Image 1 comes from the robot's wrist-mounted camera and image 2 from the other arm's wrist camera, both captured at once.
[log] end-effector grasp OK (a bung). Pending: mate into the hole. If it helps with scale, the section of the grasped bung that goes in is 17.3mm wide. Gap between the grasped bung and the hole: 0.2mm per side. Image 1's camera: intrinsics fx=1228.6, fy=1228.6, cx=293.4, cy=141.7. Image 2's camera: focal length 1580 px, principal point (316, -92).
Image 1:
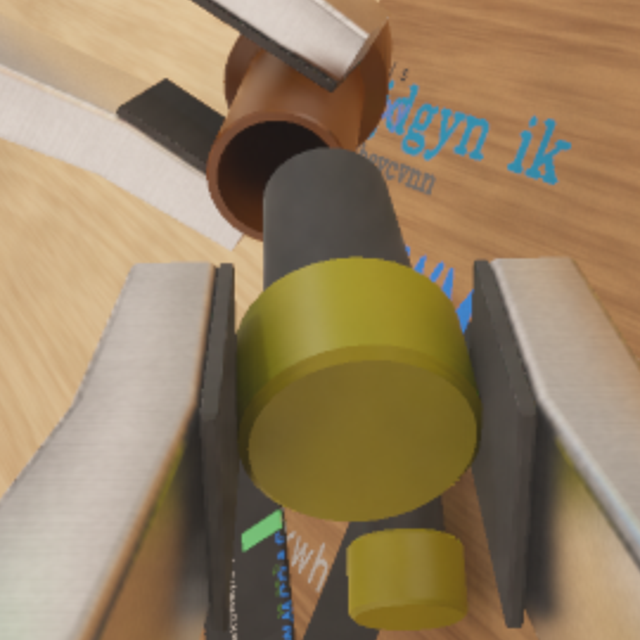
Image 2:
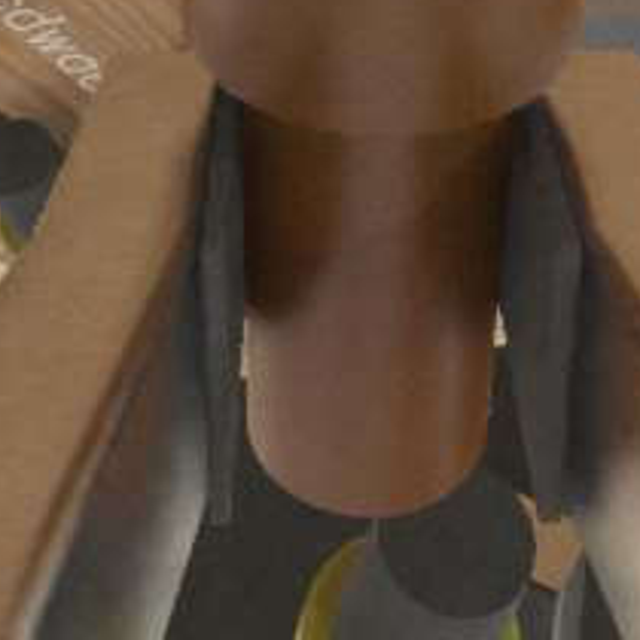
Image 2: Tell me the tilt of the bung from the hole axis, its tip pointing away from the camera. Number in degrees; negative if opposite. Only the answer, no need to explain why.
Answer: -14
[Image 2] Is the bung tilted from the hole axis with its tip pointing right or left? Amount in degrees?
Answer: right, 8°
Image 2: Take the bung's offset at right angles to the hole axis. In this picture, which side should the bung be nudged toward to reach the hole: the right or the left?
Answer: It should be nudged toward the left.
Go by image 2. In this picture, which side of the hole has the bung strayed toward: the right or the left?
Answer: It has strayed toward the right.
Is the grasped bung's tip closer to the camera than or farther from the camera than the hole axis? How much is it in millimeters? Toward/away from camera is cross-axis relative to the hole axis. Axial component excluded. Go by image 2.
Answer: farther, 5.1 mm
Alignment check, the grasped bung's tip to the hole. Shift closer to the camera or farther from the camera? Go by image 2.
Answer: closer
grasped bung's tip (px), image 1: (325, 199)
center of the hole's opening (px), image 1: (278, 179)
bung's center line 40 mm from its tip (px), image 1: (362, 440)
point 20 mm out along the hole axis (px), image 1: (261, 237)
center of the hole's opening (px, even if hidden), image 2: (366, 419)
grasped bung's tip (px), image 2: (456, 536)
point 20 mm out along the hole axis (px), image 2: (361, 566)
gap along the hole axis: 21.1 mm
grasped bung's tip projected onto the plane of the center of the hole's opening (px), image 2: (469, 383)
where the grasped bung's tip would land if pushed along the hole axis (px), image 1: (336, 141)
